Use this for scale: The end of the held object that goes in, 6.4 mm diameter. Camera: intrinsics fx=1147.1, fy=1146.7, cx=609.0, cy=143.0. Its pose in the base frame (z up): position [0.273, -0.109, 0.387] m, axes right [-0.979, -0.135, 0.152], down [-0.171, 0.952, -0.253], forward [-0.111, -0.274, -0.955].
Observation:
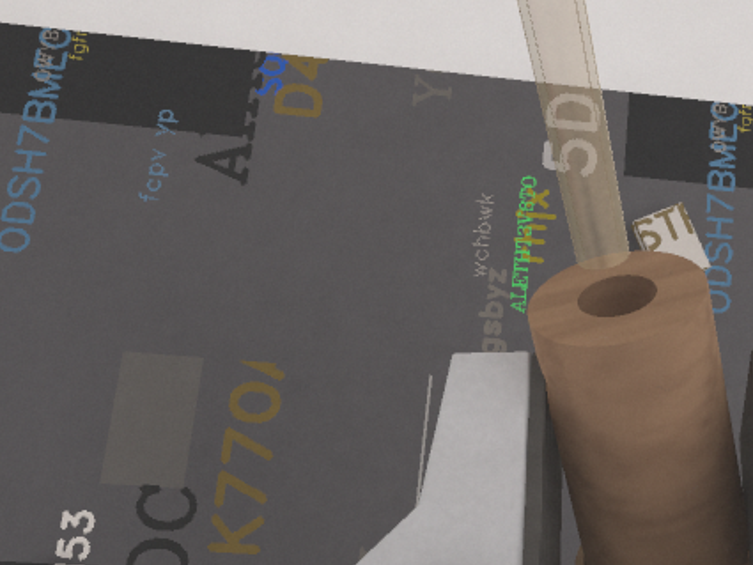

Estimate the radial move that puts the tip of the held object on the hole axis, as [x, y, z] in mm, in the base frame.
[-0.5, -0.3, -0.1]

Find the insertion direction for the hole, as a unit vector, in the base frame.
[-0.37, 0.74, -0.56]

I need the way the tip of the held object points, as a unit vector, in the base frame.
[-0.37, 0.74, -0.56]

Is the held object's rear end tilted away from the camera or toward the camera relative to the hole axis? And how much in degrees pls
0.1° away

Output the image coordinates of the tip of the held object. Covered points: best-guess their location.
(603,256)

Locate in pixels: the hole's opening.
(617,295)

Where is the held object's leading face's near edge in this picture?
(605,268)

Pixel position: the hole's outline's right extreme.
(656,287)

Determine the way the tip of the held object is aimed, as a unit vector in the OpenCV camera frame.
[0.18, 0.91, 0.37]

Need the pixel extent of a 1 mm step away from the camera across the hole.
5.0

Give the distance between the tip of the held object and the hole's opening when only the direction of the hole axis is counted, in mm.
4.6

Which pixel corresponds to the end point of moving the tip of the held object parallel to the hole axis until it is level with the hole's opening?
(611,297)
